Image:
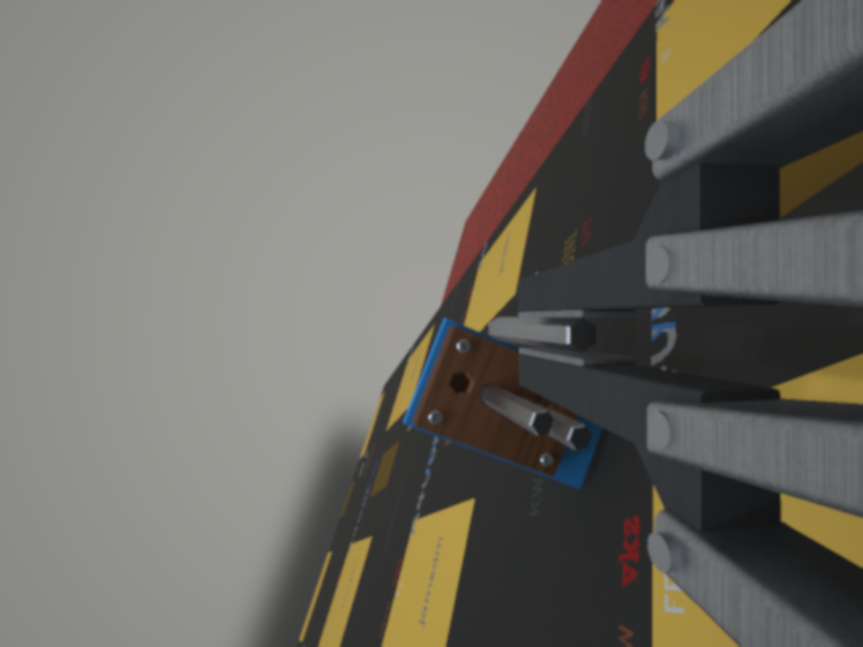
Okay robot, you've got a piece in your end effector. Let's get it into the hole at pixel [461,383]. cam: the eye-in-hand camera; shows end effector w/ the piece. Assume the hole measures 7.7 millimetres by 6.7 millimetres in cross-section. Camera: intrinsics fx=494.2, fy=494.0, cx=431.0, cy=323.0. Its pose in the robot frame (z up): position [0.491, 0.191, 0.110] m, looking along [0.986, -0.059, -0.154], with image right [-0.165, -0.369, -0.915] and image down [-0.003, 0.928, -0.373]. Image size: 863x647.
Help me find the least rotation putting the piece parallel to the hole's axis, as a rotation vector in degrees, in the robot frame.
[0, 0, 0]
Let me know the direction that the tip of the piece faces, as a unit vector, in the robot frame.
[1.00, -0.01, 0.00]
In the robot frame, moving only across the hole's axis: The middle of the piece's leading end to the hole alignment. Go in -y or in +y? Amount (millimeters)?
+y, 21.5 mm
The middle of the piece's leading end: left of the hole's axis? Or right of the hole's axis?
Right
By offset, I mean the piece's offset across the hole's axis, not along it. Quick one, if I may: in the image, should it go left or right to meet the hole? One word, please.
left
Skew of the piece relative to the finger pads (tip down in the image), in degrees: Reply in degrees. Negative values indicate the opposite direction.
0.0
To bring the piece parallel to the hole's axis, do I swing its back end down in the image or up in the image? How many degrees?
0.0°
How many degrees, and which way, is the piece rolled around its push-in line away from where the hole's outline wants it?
22.7° counterclockwise.
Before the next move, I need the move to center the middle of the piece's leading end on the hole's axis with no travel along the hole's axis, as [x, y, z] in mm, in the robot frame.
[0.2, 21.5, -0.9]
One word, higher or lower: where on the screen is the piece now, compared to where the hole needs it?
higher
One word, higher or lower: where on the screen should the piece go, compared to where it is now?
lower
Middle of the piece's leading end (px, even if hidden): (497, 328)
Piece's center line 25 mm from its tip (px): (524, 330)
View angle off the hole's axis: 14.8°
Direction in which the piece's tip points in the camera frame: [-0.16, -0.01, 0.99]
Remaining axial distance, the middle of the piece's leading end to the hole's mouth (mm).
Unclear from nearly end-on: probably 12 to 31 mm. A side view would settle it.
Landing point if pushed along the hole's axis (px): (480, 327)
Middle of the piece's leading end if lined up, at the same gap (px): (476, 391)
